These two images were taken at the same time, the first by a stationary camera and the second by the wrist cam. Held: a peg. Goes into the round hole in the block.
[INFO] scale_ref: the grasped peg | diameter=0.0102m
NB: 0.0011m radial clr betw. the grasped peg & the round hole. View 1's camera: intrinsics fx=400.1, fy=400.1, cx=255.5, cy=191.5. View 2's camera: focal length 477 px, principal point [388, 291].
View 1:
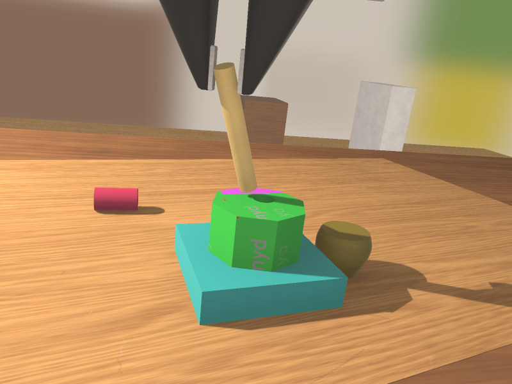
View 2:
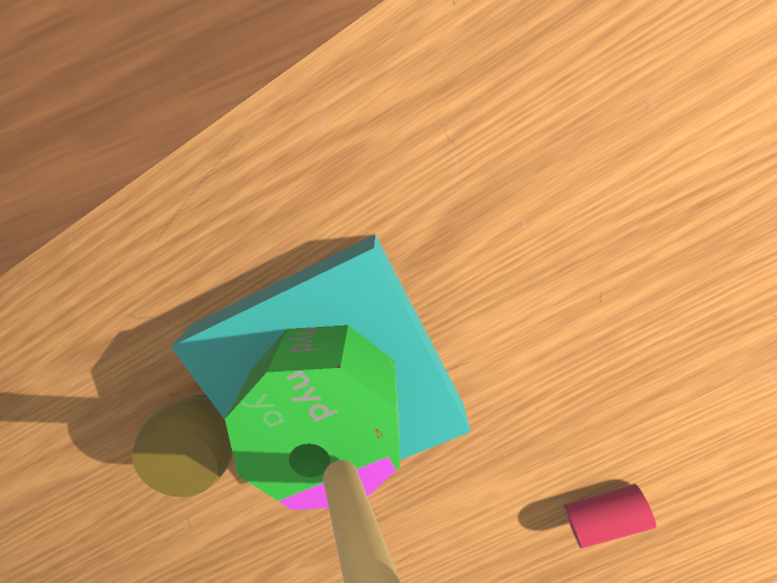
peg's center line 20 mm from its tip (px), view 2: [350, 511]
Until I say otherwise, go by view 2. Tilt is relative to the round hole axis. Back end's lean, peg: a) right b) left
a
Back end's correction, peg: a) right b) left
b
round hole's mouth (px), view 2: [309, 460]
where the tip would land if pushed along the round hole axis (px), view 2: [342, 465]
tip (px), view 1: [248, 187]
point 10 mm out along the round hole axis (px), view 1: [266, 182]
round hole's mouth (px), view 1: [264, 198]
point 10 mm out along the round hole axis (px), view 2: [304, 485]
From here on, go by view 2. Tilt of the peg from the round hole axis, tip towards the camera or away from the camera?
away
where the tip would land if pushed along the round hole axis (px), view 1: [247, 195]
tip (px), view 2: [340, 477]
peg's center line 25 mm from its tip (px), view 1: [240, 148]
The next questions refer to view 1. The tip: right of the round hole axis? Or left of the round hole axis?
left
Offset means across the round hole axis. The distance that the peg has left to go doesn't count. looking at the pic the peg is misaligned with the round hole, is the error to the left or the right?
to the left
